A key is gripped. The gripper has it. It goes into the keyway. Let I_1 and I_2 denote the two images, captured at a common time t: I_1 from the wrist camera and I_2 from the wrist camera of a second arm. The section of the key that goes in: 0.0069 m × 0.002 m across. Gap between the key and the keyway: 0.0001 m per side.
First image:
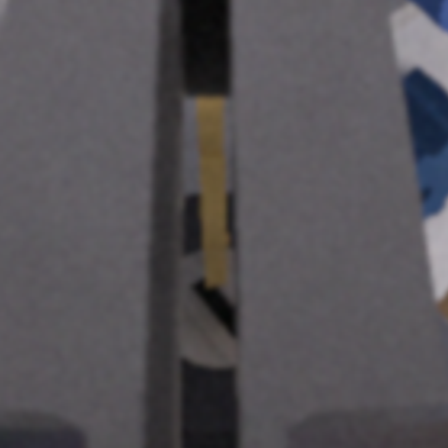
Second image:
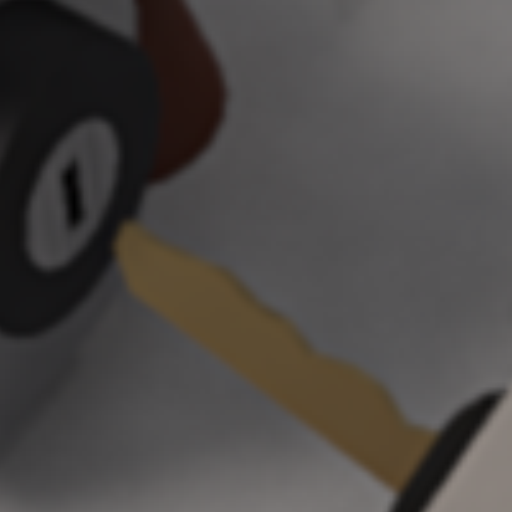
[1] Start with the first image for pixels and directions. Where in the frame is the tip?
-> (216, 276)

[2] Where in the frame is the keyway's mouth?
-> (220, 306)

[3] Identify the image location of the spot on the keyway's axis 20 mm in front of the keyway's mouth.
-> (223, 213)

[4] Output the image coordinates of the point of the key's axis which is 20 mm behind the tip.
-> (212, 142)

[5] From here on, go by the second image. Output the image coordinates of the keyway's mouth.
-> (72, 195)

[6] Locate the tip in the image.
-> (124, 233)

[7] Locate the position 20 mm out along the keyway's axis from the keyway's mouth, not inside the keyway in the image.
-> (265, 304)

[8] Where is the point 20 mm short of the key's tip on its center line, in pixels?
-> (307, 372)

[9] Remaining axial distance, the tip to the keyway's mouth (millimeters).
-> 5.5 mm

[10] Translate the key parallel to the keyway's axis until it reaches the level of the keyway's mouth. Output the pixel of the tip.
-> (72, 204)

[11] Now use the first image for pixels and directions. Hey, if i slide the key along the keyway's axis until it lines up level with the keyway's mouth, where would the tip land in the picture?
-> (216, 299)

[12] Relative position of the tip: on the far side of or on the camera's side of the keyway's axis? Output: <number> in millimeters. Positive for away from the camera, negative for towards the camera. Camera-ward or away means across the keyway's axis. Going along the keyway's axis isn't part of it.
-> 0.7

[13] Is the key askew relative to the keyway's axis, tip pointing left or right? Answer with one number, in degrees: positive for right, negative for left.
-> 1.8

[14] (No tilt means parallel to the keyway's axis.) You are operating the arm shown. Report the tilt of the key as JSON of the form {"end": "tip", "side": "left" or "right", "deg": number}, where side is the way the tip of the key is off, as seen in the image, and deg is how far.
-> {"end": "tip", "side": "right", "deg": 1.8}

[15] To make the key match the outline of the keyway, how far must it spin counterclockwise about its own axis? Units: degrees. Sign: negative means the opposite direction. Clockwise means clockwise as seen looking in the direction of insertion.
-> 36.1

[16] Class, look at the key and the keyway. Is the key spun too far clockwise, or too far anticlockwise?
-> clockwise

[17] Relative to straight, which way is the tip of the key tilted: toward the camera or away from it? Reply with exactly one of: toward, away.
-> toward

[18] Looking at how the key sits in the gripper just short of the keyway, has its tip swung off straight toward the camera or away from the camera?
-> Its tip has swung 8.4° toward the camera.

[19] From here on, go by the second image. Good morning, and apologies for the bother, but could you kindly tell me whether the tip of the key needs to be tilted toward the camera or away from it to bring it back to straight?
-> Away

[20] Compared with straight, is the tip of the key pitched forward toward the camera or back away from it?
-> The tip is pitched forward toward the camera.
